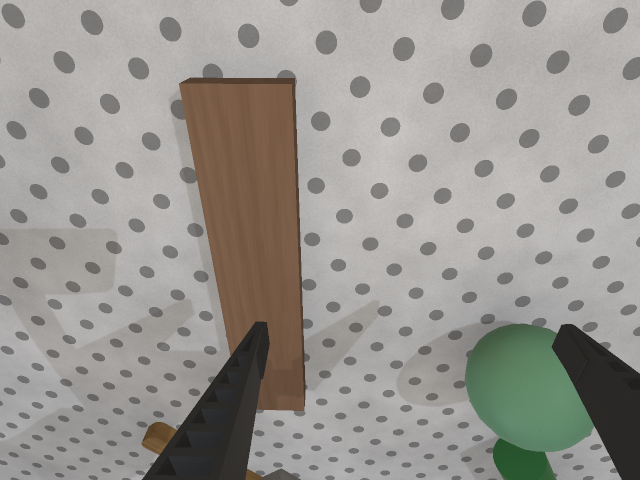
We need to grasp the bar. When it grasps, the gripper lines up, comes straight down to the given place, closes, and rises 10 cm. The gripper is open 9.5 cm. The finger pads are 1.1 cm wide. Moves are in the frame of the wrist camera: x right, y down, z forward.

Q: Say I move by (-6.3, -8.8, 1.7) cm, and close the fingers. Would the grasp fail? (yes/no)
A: no

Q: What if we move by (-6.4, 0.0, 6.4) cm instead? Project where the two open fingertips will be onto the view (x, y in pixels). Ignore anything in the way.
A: (159, 301) and (346, 303)

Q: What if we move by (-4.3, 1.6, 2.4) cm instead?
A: (169, 357) and (407, 360)

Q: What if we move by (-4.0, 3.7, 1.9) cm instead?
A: (173, 415) and (420, 420)

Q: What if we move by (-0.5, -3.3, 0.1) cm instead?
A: (255, 236) and (540, 236)

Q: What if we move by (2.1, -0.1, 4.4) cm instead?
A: (328, 307) and (541, 308)

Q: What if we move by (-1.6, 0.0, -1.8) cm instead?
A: (205, 347) and (539, 351)

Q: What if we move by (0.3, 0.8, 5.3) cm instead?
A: (289, 321) and (490, 323)
